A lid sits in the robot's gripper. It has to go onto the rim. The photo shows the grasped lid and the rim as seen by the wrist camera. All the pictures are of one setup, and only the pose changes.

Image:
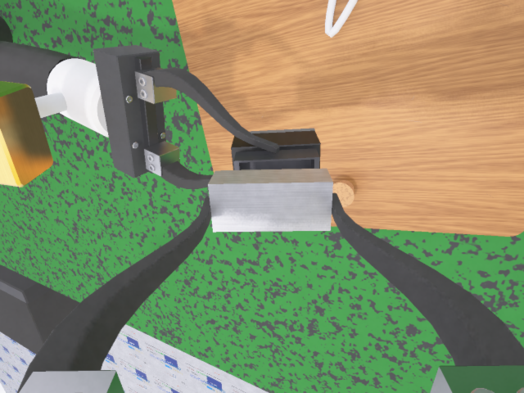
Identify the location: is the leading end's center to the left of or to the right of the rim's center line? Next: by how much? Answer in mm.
Left, 3 mm

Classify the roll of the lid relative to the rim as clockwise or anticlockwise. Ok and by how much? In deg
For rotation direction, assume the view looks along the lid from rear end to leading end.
Clockwise, 1°

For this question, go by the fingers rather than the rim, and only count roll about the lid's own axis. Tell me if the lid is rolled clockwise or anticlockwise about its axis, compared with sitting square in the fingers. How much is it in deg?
0°

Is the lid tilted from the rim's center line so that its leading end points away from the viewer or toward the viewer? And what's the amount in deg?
Away, 5°

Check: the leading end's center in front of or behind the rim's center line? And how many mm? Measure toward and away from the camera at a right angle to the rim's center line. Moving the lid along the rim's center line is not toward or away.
In front, 3 mm
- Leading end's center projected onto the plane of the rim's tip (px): [270, 169]

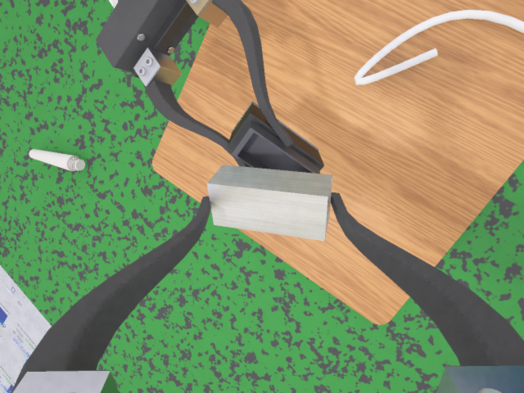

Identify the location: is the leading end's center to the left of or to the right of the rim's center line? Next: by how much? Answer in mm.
Left, 2 mm

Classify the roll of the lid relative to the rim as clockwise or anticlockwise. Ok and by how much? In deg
Anticlockwise, 37°

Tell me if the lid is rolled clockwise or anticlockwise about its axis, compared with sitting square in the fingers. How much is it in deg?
Anticlockwise, 1°

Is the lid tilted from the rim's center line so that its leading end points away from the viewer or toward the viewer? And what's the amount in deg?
Toward, 5°

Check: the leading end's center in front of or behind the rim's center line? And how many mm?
Behind, 3 mm
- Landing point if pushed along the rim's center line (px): [274, 171]

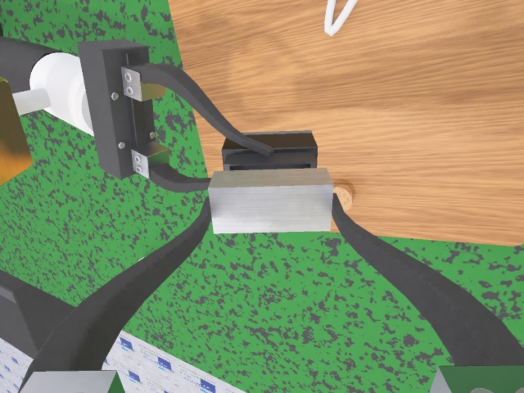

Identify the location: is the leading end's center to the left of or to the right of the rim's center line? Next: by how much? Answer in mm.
0 mm

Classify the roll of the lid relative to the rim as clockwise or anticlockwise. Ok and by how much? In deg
0°

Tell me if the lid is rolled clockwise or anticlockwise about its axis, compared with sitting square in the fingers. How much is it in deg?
0°

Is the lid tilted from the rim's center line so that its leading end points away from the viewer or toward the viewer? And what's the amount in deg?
0°

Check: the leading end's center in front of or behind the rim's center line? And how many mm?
0 mm
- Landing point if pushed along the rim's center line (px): [270, 178]

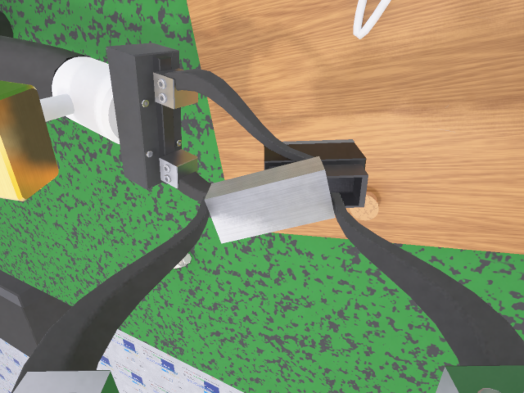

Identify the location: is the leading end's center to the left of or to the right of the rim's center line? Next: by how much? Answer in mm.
Left, 22 mm

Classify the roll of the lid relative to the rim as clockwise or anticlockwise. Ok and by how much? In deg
Anticlockwise, 14°

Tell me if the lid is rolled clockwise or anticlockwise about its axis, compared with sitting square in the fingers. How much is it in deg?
Anticlockwise, 14°

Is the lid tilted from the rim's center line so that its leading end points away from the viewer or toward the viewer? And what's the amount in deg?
Away, 3°

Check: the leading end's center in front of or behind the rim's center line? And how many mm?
In front, 6 mm
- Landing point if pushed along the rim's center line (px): [270, 189]

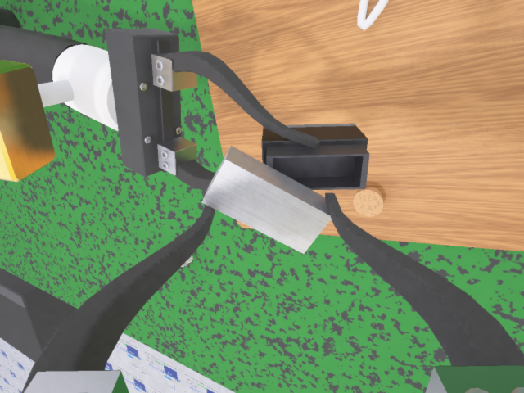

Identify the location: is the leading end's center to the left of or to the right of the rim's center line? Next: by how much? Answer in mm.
Left, 24 mm

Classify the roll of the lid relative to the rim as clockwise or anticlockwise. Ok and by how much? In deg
Clockwise, 32°

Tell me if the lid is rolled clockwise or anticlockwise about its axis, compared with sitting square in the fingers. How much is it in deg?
Clockwise, 32°

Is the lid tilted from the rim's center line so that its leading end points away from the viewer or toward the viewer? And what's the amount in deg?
Toward, 1°

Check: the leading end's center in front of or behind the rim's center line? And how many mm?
Behind, 6 mm
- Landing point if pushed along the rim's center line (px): [268, 190]

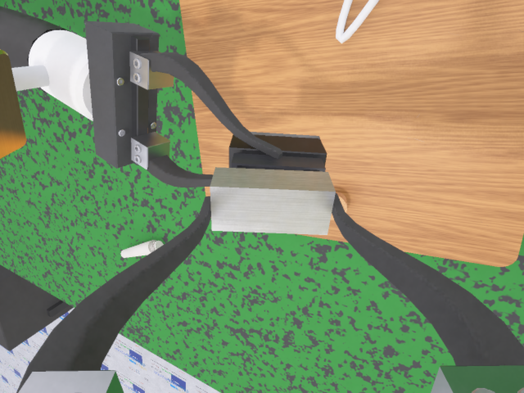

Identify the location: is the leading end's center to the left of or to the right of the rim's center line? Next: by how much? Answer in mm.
Left, 3 mm

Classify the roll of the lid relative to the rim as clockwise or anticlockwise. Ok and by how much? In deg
Anticlockwise, 1°

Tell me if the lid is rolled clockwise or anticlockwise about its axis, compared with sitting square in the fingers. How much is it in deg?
Clockwise, 5°

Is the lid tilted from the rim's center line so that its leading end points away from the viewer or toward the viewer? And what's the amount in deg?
Toward, 4°

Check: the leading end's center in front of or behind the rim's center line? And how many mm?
0 mm
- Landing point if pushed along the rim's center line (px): [270, 181]

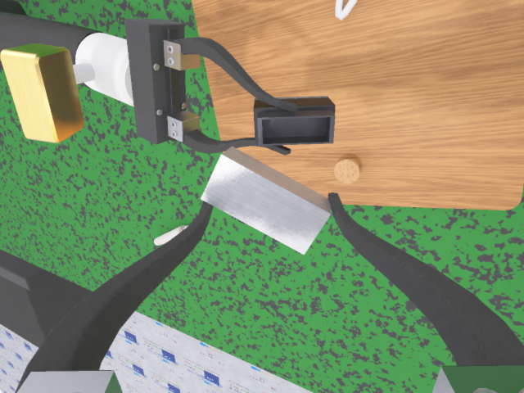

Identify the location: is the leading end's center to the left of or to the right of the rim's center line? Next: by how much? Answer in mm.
Left, 18 mm

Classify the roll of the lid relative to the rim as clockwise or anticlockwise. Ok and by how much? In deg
Clockwise, 28°

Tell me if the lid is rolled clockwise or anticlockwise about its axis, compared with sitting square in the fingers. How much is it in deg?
Clockwise, 29°

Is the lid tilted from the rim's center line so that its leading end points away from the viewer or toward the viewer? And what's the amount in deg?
Away, 9°

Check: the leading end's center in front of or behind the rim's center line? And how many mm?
Behind, 11 mm
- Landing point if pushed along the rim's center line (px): [269, 152]

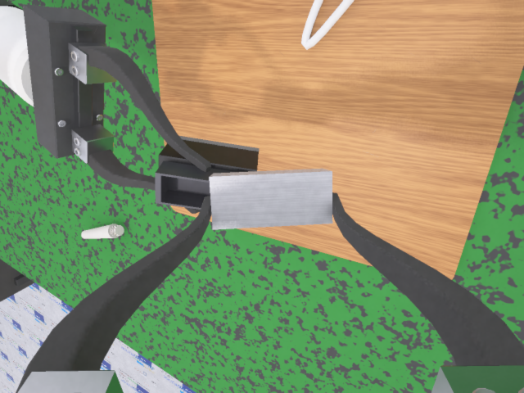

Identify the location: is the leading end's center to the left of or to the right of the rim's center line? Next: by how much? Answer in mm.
Right, 32 mm

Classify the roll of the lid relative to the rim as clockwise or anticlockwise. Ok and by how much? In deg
Anticlockwise, 11°

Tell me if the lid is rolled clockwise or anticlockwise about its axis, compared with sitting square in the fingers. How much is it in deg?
Anticlockwise, 1°

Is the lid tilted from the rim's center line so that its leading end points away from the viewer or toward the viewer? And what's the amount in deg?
Away, 22°

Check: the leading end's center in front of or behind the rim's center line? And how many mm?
In front, 11 mm
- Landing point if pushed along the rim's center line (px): [269, 188]
